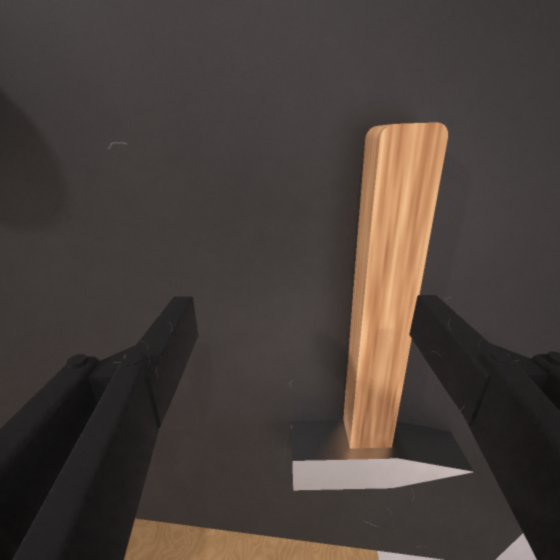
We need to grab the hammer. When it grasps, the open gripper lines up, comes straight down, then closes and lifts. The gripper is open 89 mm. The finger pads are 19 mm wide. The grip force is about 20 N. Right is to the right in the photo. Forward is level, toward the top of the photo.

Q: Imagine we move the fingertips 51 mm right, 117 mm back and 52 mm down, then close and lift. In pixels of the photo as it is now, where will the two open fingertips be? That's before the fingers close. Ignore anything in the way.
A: [303, 417] and [426, 416]

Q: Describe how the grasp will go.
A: It's held firmly, and lifts cleanly.

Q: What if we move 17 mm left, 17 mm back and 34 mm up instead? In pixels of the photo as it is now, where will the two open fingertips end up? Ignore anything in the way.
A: [125, 414] and [392, 413]

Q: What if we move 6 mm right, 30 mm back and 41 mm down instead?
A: [229, 323] and [385, 322]

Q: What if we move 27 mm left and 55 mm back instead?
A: [153, 414] and [336, 413]

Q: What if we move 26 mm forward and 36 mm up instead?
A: [151, 304] and [484, 303]

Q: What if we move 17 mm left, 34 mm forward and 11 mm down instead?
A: [149, 229] and [375, 228]

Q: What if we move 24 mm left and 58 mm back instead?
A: [160, 417] and [342, 416]

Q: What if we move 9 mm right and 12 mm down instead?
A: [222, 302] and [422, 301]
